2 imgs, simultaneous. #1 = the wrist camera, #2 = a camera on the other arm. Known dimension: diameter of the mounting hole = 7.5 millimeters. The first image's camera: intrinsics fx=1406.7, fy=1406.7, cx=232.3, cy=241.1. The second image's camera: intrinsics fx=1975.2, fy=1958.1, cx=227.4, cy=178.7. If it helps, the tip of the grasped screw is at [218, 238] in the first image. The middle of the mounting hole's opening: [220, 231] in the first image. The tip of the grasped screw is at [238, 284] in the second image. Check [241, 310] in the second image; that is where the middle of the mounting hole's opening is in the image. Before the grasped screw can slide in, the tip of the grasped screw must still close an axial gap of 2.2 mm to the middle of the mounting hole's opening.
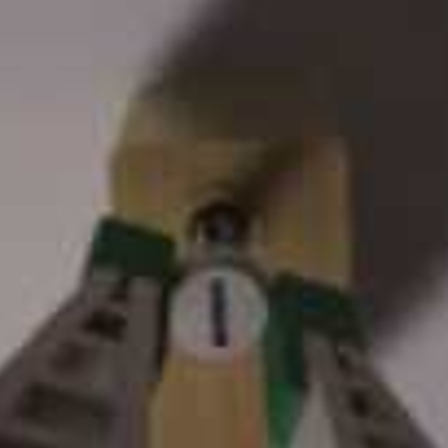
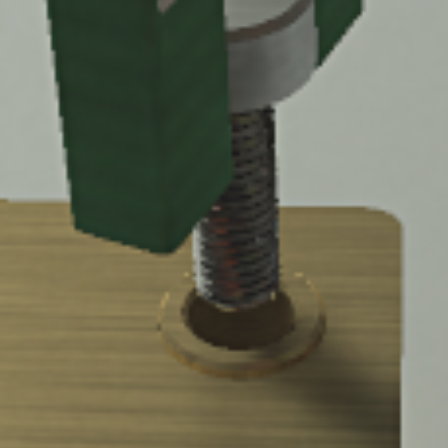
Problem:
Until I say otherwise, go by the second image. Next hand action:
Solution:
It's lined up and straight, so guide it straight in.
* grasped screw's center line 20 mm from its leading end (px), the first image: [218, 297]
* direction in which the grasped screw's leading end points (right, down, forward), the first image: [-0.01, -0.32, 0.95]
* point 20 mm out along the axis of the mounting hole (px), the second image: [231, 75]
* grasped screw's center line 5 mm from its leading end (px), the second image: [235, 229]
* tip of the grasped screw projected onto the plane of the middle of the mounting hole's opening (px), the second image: [239, 307]
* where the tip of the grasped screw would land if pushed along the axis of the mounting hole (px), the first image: [218, 232]
